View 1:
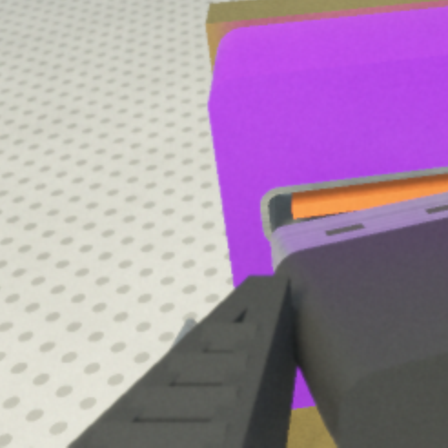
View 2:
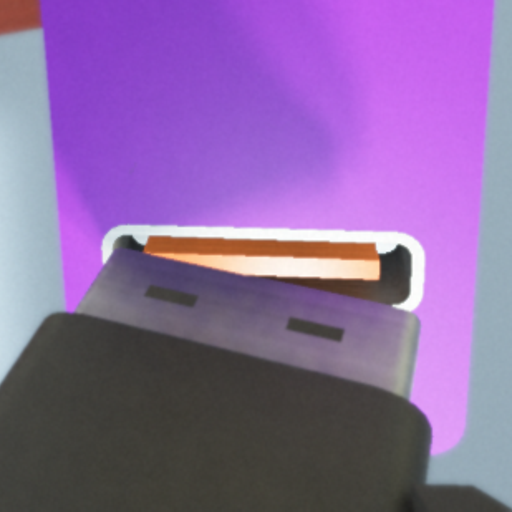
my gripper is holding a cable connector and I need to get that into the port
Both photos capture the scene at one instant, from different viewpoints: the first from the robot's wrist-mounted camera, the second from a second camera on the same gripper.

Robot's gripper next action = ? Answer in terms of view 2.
Tilt the cable connector's rear end 13.0° right and 11.3° towards the camera, pivoting on its leading end. Twist it 2.2° counterclockwise, as seen from its rear end. Then slide it straight in.
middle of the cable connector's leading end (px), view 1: (384, 229)
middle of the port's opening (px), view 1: (380, 203)
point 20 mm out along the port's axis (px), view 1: (393, 288)
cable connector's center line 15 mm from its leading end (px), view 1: (420, 272)
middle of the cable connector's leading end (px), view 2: (256, 303)
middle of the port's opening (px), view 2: (258, 269)
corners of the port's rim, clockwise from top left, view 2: (111, 233), (413, 243), (410, 306), (115, 293)
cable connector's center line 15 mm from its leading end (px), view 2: (211, 414)
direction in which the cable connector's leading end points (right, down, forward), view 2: [0.37, -0.45, 0.81]
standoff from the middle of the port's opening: 6.7 mm
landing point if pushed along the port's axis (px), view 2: (258, 270)
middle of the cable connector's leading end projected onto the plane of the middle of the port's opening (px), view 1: (380, 203)
